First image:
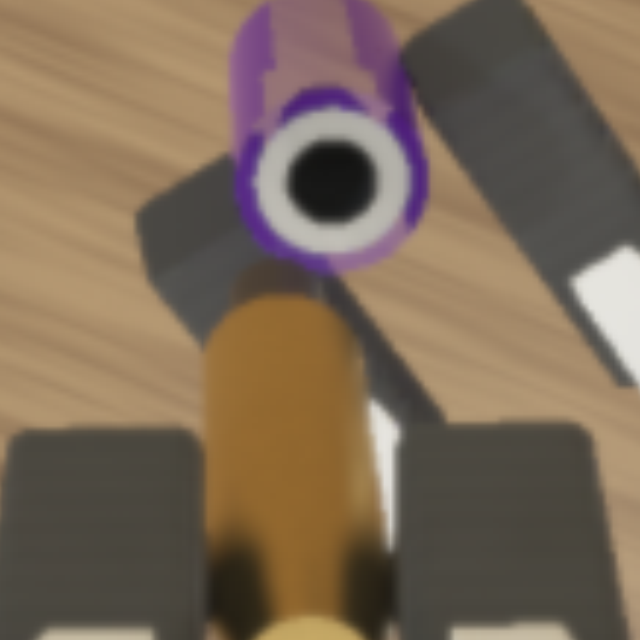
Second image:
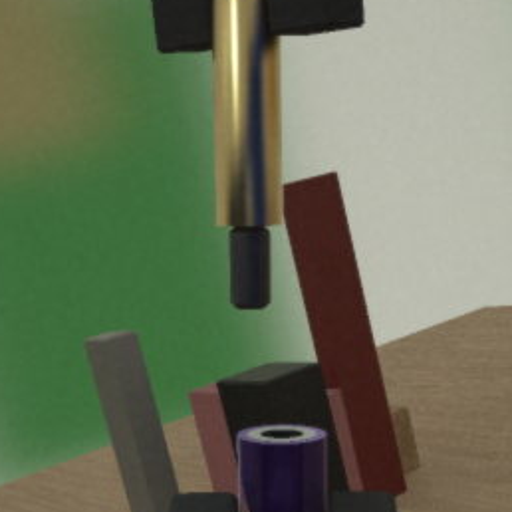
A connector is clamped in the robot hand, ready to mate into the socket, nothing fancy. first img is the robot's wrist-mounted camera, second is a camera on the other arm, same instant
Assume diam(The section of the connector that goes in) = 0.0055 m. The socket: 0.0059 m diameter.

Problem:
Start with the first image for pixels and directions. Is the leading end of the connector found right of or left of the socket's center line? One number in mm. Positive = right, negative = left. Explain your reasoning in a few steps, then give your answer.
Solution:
Tip at (276, 296), socket at (332, 181)
Gap along the axis ≈ 17.1 mm
Pushed straight in, it lands at (267, 197)
Its miss has a component of 66.5 px left
Scale that way ≈ 15.98 px/mm
Offset = 66.5 / 15.98 = 4.2 mm
So: -4.2
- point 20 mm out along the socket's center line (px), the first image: (349, 297)
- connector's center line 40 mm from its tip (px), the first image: (304, 616)
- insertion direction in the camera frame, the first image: [0.01, -0.32, 0.95]
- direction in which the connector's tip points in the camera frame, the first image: [0.01, -0.32, 0.95]
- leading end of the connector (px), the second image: (251, 308)
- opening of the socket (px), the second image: (281, 434)
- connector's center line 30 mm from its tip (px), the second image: (247, 76)
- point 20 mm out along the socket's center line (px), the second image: (280, 287)
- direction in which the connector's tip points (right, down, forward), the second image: [0.02, 0.98, 0.20]
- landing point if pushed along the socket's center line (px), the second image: (253, 432)
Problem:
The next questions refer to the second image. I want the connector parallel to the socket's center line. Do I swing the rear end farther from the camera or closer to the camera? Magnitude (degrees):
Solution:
0°
